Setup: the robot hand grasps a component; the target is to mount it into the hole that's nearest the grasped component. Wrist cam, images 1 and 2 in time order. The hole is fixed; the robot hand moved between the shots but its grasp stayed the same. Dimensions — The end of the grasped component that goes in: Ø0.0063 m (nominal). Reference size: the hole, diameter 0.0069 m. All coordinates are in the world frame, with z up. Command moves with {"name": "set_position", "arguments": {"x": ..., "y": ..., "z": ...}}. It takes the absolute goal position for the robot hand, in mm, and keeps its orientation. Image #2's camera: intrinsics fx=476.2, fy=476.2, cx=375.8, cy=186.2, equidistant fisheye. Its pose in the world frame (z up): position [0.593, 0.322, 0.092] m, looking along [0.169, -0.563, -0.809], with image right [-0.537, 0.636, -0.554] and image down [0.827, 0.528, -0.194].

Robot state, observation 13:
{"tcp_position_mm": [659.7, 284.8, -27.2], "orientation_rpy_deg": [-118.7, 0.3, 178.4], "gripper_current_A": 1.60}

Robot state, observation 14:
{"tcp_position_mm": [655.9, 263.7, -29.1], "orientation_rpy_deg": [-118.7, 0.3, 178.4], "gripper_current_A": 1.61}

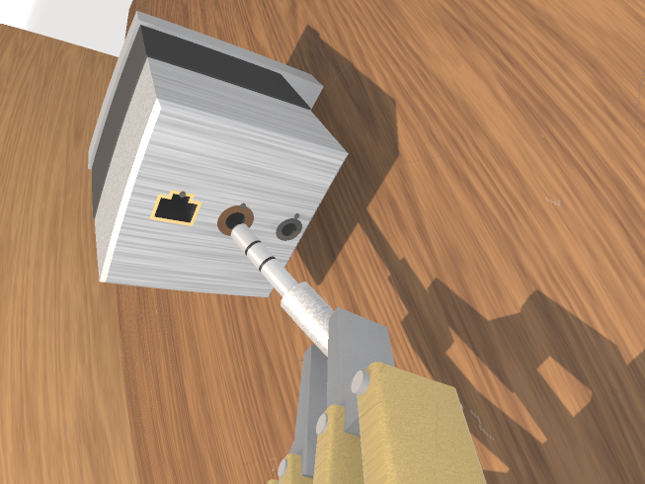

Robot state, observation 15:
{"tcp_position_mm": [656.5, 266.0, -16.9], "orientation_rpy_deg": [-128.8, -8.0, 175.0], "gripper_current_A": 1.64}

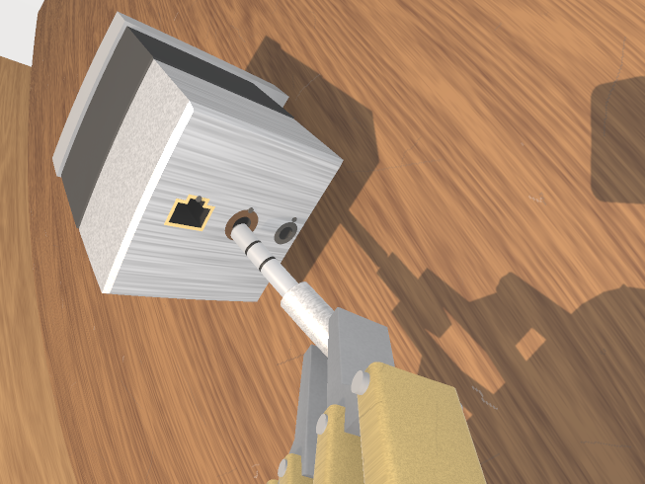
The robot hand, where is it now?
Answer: [656.5, 266.0, -16.9]
